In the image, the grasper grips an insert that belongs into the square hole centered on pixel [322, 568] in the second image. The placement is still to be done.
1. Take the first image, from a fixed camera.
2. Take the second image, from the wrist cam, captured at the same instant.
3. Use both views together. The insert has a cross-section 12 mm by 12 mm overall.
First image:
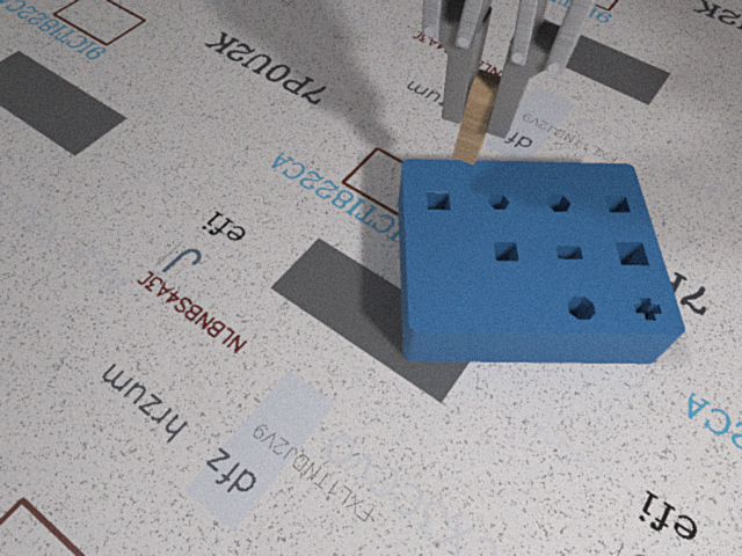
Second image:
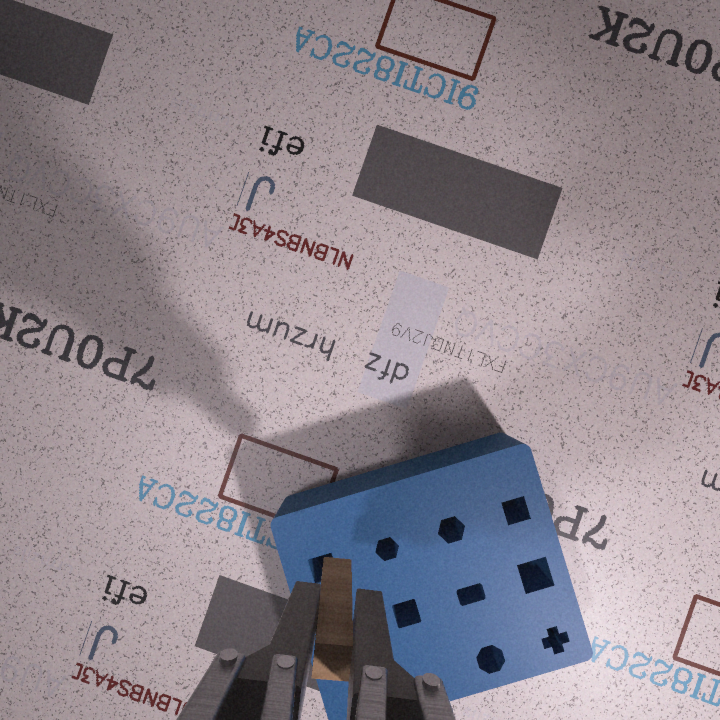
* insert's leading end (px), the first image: [466, 152]
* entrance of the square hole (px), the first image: [438, 200]
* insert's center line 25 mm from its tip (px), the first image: [476, 119]
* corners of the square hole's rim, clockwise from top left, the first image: [426, 192], [448, 192], [450, 209], [428, 209]
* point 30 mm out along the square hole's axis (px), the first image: [446, 163]
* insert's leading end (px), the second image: [336, 571]
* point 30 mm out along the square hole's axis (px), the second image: [316, 602]
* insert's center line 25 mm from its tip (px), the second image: [334, 609]
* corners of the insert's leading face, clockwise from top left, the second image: [323, 556], [351, 559], [348, 585], [320, 583]
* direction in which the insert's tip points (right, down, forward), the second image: [-0.03, -0.08, 1.00]
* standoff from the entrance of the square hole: 28.2 mm
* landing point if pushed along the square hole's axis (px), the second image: [340, 543]
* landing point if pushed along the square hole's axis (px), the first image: [458, 188]
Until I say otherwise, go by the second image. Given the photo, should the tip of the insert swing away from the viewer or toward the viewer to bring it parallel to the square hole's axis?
away
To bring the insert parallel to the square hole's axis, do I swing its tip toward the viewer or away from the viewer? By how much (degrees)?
away, 4.3°
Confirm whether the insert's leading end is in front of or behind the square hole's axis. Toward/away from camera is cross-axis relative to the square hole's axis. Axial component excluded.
in front
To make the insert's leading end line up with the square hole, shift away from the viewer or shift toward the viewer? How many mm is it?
away, 13.7 mm
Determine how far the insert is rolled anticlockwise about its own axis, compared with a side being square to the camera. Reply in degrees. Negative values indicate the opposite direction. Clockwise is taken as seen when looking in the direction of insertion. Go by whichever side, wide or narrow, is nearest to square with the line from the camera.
-4.0
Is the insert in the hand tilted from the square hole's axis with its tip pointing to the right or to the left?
left
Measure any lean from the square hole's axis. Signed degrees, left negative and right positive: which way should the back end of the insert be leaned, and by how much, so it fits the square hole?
-3.2°
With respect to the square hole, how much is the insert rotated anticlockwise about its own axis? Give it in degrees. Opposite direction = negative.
-23.4
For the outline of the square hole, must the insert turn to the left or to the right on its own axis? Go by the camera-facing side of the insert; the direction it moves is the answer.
left
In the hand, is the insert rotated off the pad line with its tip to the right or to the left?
left
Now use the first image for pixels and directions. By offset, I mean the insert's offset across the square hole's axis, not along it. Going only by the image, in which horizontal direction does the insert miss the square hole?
Rightward
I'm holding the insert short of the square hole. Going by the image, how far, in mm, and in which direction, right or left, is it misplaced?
9.3 mm, right
